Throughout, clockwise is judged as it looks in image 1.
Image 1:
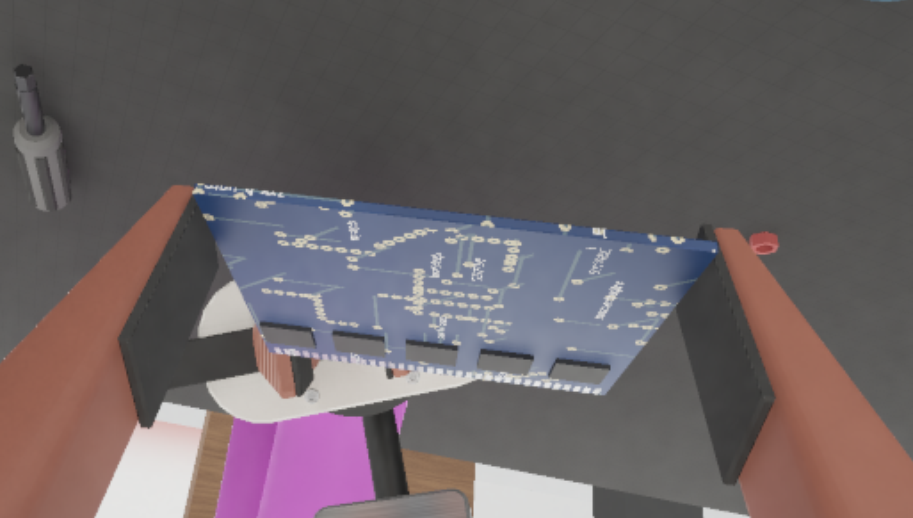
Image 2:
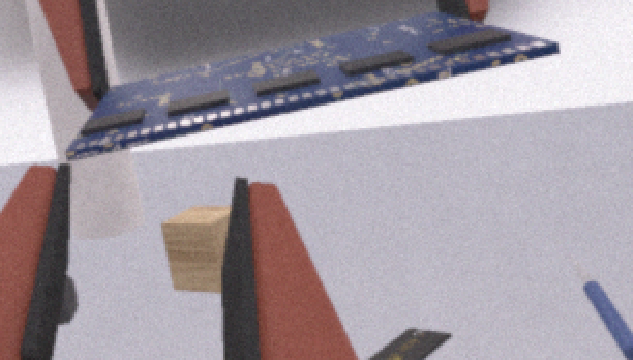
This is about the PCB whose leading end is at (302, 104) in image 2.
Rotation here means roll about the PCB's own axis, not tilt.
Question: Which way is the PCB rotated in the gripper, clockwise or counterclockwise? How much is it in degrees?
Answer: Clockwise, 2°
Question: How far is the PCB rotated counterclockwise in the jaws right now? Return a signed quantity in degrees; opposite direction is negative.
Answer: -2
